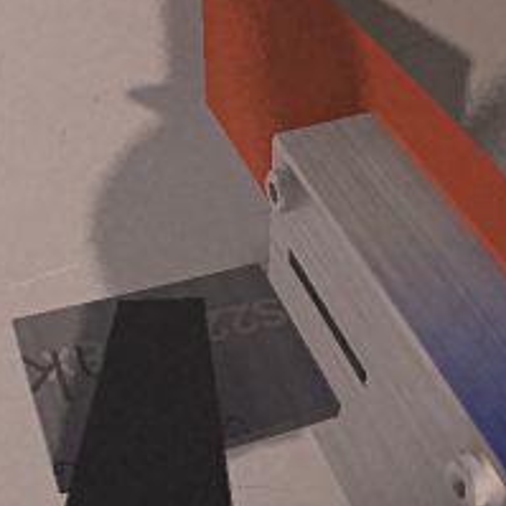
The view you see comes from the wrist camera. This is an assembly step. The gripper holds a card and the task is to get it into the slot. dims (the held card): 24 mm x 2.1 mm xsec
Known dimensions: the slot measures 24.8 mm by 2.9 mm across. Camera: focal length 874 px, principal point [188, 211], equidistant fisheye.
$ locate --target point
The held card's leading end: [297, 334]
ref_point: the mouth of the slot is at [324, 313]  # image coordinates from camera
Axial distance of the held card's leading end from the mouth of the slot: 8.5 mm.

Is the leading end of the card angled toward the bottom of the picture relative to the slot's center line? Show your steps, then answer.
Leading end at [297, 334]
30 mm back along its center line: [50, 397]
If it were straight, that would be at [51, 406]
The difference has a component of 8.6 px toward the top of the picture
At about 8.89 px/mm, that's 8.6 / 8.89 = 1.0 mm
Its rear end leans asin(1.0 / 30) = 2° that way, so its leading end points toward the bottom of the picture
So: Yes
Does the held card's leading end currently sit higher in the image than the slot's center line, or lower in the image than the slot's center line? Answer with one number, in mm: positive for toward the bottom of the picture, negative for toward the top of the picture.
1.5
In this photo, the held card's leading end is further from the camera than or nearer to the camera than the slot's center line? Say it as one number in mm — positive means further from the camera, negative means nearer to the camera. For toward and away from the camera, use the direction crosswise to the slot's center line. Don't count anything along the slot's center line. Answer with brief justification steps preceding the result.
Leading end at [297, 334], slot at [324, 313]
Gap along the axis ≈ 8.5 mm
Pushed straight in, it lands at [360, 314]
Its miss has a component of 33.8 px nearer to the camera
Scale that way ≈ 2.71 px/mm
Offset = 33.8 / 2.71 = 12.5 mm
So: -12.5
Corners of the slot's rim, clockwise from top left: [288, 247], [366, 373], [364, 387], [288, 261]
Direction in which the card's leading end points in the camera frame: [0.94, -0.20, 0.26]
